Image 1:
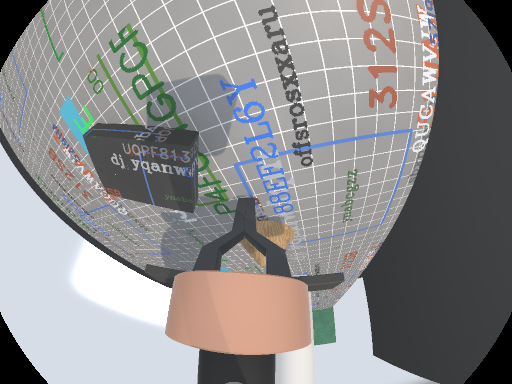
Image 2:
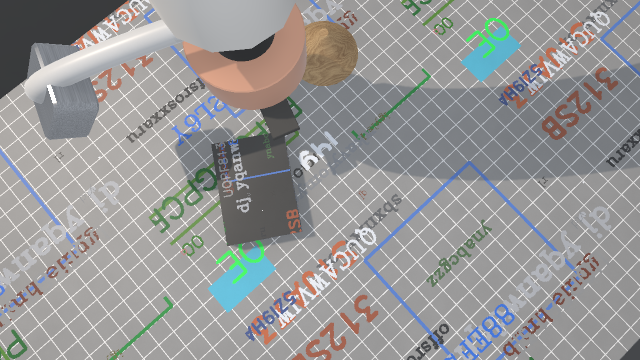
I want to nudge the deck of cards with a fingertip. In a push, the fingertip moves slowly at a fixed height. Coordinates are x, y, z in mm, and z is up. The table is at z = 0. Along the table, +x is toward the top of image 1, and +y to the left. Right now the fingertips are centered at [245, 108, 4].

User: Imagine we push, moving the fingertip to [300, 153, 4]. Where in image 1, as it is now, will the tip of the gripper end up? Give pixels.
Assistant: [172, 143]

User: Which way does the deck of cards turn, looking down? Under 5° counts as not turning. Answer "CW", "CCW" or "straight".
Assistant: CCW
